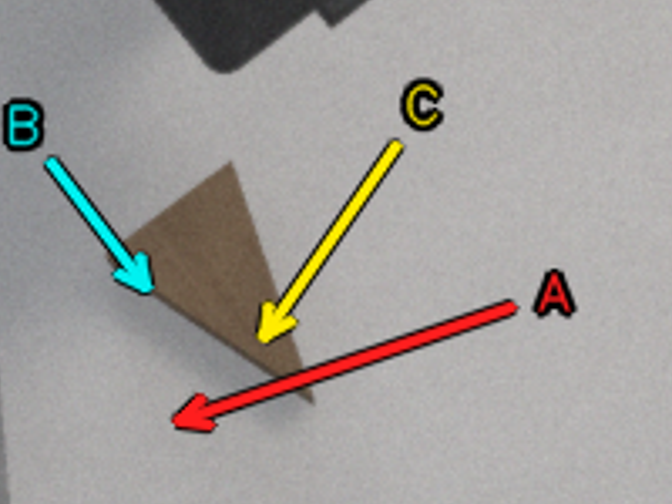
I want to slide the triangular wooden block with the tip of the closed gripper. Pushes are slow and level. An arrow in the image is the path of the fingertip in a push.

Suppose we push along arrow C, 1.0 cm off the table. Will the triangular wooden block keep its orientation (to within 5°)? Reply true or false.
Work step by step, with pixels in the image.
The push goes from (396, 146) to (264, 336).
In the image, it goes mostly down.
The center of mass is at (218, 277).
The push's line passes right of the center of mass.
Pushing down, right of the center of mass, turns it clockwise.
Answer: false
